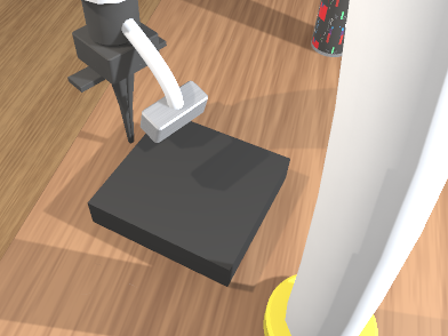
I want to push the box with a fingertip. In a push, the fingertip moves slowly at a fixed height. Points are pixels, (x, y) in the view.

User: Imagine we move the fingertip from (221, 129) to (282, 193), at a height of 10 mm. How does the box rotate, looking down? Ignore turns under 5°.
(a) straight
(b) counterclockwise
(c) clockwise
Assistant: c
